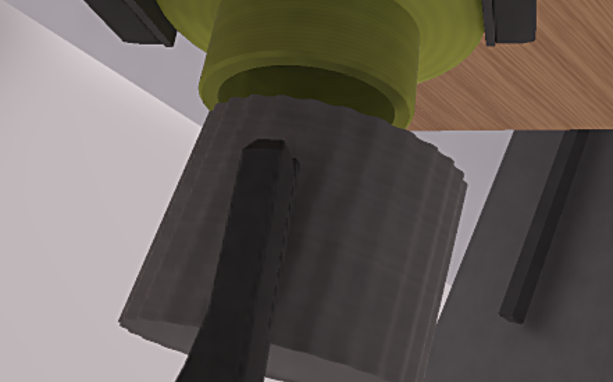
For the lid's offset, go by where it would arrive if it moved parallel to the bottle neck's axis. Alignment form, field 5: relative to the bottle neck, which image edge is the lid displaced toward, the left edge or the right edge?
Right edge

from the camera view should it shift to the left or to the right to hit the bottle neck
to the left

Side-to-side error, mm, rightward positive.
5 mm

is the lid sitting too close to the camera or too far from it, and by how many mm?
too close to the camera, 5 mm

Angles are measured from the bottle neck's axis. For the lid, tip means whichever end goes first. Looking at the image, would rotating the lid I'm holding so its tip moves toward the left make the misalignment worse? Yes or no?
No

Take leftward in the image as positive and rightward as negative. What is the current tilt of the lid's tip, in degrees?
-10°

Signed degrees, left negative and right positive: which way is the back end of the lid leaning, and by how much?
-10°

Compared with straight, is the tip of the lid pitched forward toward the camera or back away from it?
The tip is pitched forward toward the camera.

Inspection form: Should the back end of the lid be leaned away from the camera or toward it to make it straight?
The back end should be leaned 3° toward the camera.

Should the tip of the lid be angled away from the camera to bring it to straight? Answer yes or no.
yes
